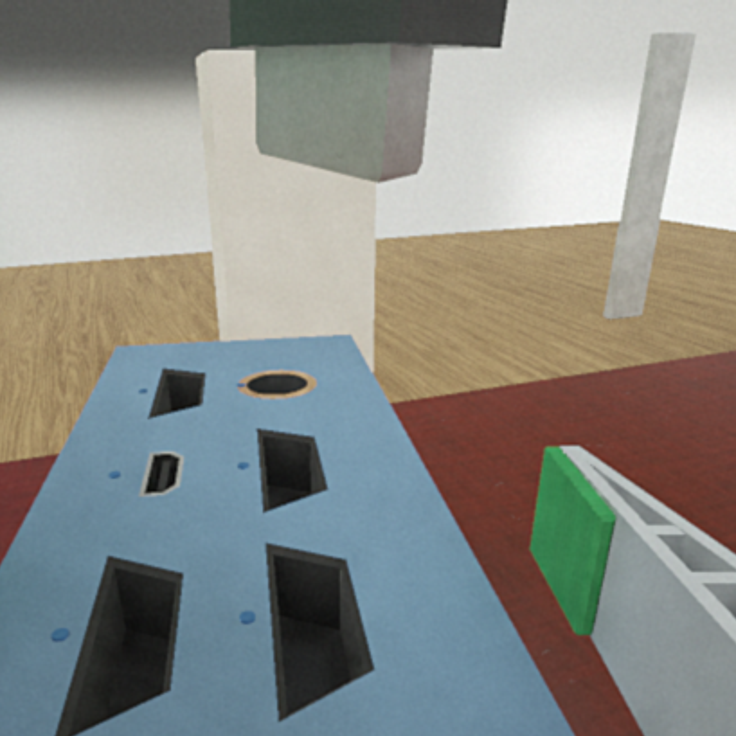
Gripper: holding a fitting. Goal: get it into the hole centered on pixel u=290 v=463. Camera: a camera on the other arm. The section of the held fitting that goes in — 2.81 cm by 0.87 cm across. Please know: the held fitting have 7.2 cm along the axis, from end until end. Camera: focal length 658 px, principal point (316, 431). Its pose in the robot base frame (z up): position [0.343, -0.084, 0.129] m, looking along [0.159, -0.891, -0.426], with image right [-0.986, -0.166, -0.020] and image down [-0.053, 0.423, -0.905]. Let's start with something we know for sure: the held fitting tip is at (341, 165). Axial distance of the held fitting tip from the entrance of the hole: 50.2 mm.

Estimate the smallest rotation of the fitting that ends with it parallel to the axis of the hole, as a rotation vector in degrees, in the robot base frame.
[3, 3, 0]
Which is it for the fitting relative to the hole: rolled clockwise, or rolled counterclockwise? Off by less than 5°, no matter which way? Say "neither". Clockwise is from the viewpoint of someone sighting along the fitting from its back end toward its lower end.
counterclockwise
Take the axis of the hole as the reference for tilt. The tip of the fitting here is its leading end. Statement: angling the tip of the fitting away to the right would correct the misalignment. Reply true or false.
true
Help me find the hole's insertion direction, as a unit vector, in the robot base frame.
[0.00, 0.00, -1.00]
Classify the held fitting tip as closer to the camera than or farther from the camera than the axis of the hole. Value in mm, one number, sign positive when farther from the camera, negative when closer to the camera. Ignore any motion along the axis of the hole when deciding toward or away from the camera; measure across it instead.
-19.8
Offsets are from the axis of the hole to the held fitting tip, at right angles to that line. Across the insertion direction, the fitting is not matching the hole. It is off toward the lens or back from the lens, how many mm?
Toward the lens, 19.8 mm.
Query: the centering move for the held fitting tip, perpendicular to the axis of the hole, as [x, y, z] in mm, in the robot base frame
[11.8, -18.0, 0.0]
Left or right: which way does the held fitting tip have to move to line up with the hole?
left
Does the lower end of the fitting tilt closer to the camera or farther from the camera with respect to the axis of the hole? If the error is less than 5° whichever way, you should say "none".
none
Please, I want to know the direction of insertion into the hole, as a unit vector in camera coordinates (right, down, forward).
[0.02, 0.90, 0.43]
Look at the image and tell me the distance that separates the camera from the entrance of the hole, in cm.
11.8 cm
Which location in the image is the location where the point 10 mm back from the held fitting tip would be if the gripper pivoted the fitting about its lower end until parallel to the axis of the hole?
(341, 69)
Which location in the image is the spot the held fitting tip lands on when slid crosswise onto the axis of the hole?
(277, 158)
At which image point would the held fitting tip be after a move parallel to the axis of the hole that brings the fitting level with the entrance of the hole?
(342, 523)
